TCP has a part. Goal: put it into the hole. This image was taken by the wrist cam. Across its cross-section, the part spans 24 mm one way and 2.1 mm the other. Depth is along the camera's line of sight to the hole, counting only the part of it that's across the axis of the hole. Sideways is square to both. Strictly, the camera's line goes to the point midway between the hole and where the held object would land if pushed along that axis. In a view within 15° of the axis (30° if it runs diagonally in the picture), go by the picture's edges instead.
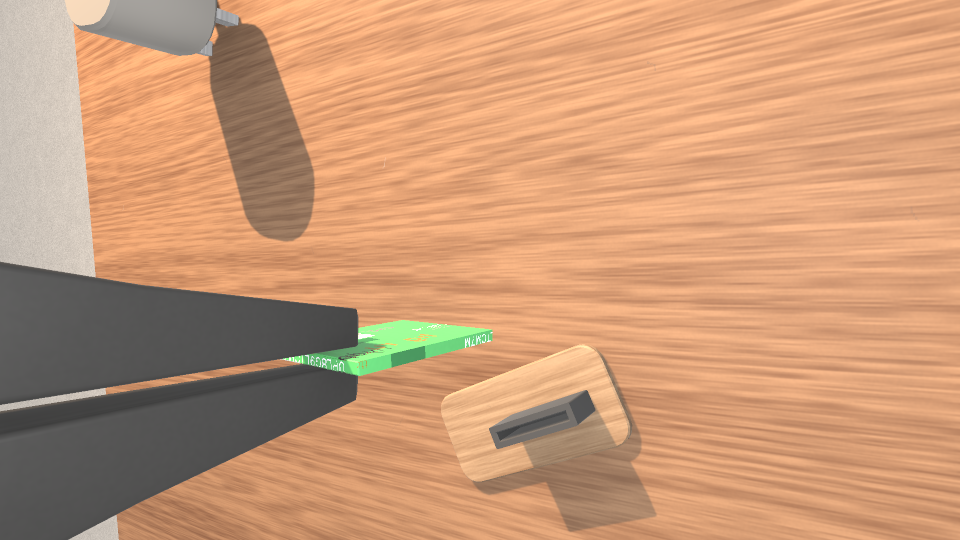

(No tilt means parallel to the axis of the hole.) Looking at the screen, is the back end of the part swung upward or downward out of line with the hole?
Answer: upward
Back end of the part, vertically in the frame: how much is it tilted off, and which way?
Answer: 3°, up
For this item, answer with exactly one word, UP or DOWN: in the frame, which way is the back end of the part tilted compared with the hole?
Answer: UP
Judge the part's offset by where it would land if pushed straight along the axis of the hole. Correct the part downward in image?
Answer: Yes
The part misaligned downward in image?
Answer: No
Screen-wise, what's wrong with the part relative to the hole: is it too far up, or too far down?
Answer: It's too far up on the screen.
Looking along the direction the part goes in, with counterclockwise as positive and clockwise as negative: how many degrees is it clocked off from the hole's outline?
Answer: -24°
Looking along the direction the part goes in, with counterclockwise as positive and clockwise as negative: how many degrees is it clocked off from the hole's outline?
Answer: -24°
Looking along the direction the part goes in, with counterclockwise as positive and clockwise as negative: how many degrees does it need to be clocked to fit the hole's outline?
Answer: 24°
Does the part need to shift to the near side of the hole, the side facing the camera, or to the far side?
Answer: far
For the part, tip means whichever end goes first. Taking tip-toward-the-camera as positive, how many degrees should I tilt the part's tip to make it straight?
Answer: -5 degrees
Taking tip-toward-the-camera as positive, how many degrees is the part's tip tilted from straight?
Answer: 5 degrees
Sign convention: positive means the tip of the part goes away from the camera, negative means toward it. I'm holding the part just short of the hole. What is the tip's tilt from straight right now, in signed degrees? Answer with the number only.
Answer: -5
